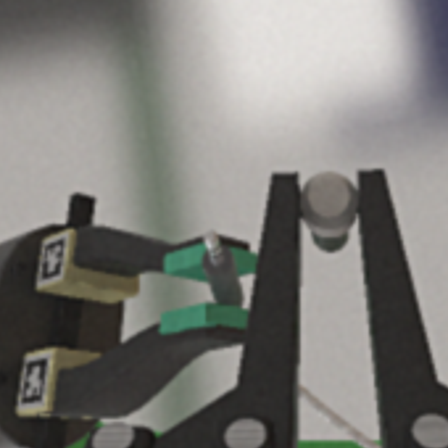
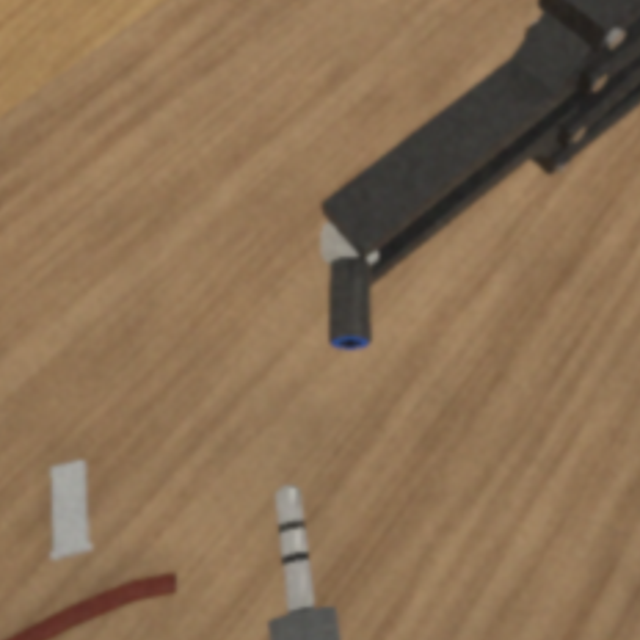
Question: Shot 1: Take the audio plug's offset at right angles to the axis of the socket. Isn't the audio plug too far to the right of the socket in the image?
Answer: No
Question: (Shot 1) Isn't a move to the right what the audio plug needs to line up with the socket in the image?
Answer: Yes
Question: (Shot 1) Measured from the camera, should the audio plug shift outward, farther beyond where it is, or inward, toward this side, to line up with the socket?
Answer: Inward
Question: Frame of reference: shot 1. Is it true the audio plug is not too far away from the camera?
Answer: No
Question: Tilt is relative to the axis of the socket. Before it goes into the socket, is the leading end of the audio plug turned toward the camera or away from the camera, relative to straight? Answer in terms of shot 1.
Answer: away
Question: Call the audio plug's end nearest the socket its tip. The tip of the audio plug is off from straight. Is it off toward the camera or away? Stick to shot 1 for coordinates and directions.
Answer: away
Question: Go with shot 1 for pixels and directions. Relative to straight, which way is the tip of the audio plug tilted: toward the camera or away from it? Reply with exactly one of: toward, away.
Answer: away
